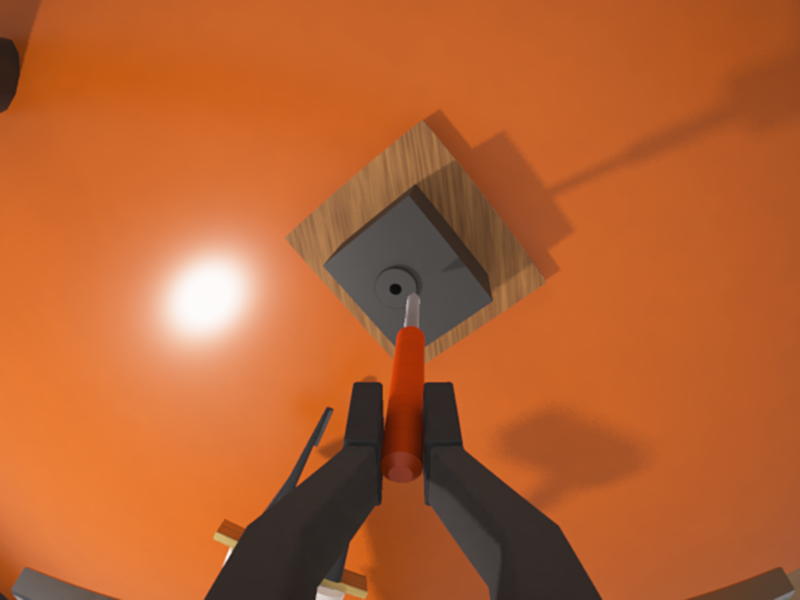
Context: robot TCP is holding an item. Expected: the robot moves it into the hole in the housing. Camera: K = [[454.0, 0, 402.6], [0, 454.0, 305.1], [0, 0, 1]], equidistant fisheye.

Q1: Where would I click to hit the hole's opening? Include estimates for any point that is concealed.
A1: [395, 289]
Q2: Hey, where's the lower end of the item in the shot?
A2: [414, 293]
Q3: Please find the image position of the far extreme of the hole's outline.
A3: [393, 294]
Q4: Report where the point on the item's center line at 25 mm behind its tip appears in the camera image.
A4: [412, 319]
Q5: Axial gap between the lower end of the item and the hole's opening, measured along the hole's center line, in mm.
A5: 8 mm
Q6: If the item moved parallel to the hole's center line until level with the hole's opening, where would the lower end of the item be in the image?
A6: [415, 285]
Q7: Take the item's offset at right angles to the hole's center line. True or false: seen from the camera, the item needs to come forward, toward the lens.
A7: False
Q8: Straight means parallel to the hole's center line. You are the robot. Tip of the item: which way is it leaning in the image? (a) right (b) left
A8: b
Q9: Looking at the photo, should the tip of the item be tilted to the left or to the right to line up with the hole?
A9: To the right.
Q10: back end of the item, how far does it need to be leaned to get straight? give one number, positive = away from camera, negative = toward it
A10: +2°
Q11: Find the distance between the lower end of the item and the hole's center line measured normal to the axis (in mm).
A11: 9 mm
